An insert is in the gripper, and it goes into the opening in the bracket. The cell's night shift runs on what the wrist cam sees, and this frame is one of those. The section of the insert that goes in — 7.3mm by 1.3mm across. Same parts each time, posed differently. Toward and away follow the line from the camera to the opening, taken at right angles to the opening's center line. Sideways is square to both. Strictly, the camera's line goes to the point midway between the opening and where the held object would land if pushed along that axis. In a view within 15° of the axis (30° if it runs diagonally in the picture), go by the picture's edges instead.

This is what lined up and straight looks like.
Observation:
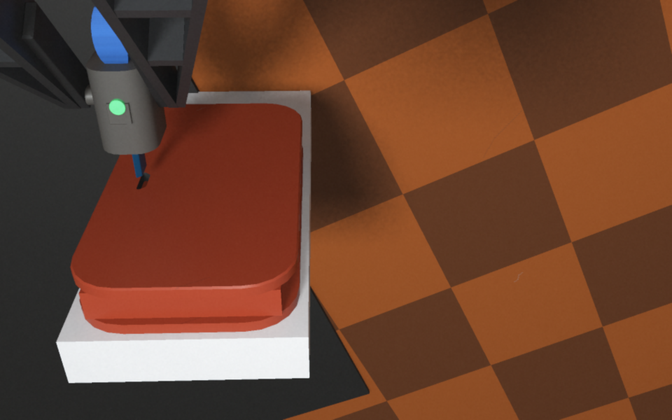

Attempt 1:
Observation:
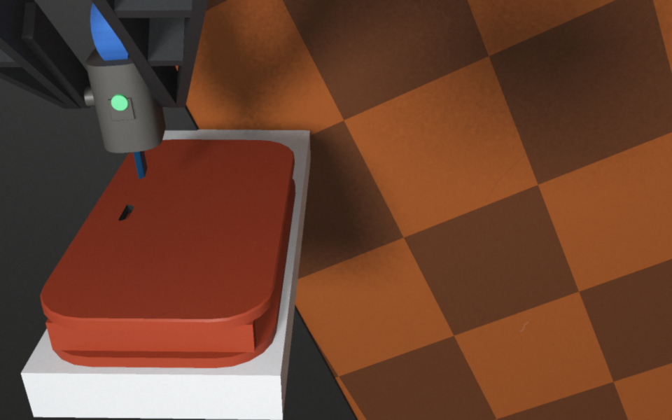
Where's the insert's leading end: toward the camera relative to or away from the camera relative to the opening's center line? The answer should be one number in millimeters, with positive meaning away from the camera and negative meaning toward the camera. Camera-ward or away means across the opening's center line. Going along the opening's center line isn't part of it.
3

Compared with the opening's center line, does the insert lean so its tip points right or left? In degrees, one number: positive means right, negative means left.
2

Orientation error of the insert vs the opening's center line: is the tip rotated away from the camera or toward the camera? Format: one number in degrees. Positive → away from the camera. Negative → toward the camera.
-1
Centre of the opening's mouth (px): (126, 212)

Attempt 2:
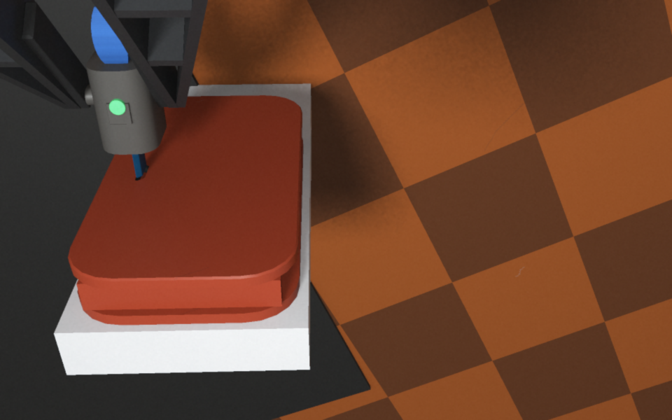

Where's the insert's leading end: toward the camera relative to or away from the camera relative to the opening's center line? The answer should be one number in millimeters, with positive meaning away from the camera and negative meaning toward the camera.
0

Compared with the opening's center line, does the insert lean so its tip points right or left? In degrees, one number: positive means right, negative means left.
0

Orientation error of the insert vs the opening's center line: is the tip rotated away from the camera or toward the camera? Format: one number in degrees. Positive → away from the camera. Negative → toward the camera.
0
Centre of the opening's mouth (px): (142, 172)

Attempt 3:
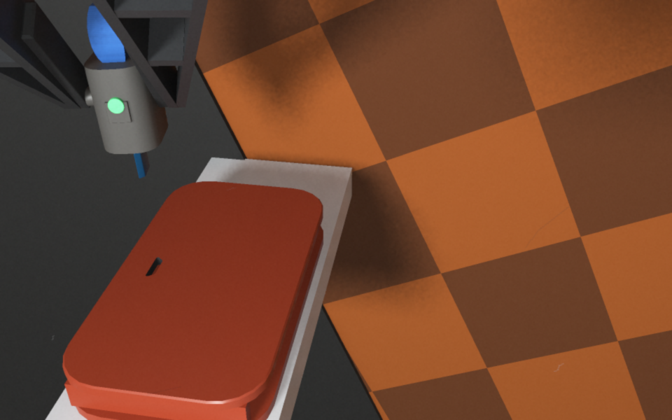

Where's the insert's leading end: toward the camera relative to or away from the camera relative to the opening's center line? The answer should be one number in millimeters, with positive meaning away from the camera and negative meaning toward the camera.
3

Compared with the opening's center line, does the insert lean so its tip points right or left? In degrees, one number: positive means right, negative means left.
2

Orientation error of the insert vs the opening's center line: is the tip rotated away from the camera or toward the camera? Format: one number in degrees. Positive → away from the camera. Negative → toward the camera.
-2
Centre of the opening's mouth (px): (154, 266)

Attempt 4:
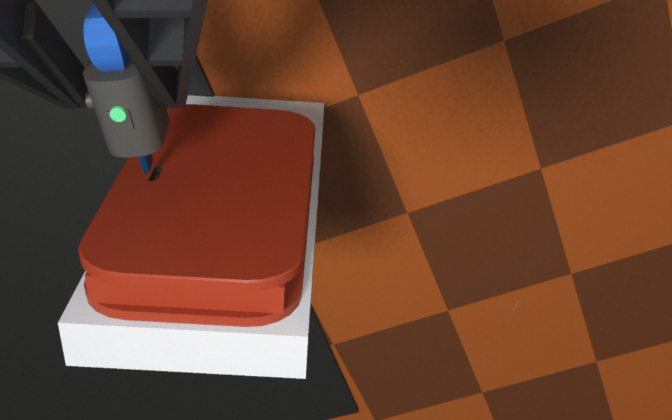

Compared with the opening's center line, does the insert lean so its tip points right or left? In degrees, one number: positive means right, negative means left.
9

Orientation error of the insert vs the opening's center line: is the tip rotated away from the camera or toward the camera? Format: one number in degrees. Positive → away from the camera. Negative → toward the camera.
8
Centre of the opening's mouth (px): (156, 173)

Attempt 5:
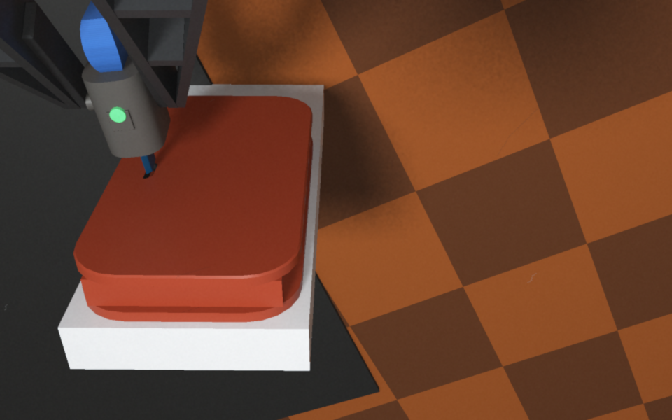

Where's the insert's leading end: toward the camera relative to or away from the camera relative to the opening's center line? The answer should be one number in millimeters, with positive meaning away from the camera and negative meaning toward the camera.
1

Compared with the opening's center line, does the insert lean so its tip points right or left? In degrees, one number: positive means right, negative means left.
7

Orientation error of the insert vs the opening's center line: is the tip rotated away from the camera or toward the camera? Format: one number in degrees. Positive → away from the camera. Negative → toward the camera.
7
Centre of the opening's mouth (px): (151, 170)

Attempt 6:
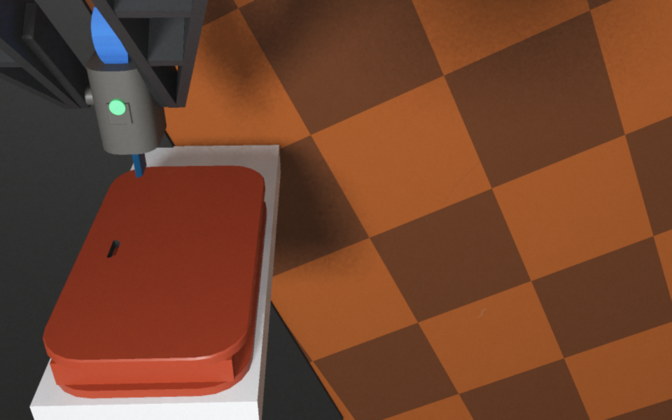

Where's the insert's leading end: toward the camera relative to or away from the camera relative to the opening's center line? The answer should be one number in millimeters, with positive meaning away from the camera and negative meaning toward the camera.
-7

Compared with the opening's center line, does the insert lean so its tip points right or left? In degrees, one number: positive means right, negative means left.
0

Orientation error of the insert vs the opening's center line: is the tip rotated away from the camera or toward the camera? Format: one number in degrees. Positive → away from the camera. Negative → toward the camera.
0
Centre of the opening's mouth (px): (114, 248)

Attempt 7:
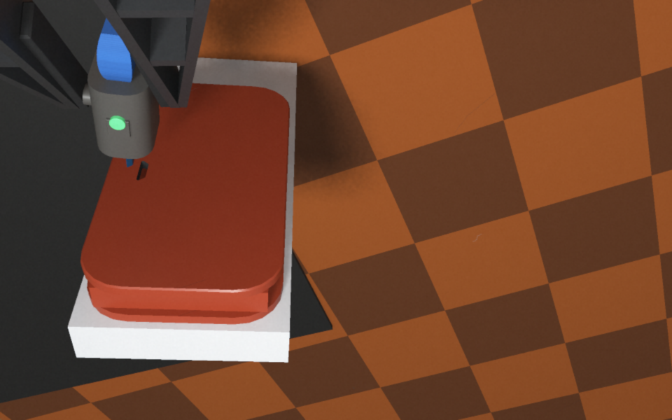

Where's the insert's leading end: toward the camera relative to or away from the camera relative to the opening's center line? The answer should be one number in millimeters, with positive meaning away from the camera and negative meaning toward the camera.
-6

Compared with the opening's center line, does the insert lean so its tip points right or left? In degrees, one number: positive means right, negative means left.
-2

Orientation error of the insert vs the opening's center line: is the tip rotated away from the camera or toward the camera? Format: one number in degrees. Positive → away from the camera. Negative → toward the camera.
10
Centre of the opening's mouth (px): (142, 170)
